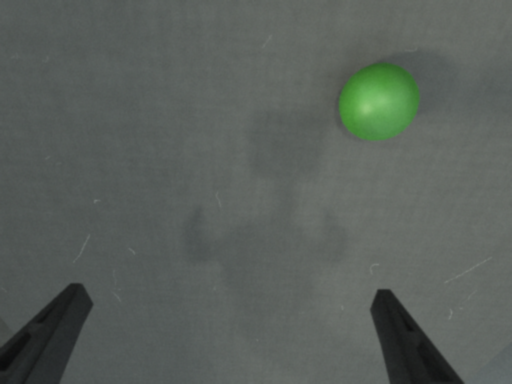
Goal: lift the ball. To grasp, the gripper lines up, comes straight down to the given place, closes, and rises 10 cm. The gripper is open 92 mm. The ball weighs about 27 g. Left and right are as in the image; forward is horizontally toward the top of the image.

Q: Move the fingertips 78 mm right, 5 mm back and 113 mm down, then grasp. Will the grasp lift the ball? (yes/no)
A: no

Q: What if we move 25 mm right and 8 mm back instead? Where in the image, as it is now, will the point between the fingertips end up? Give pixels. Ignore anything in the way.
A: [305, 312]
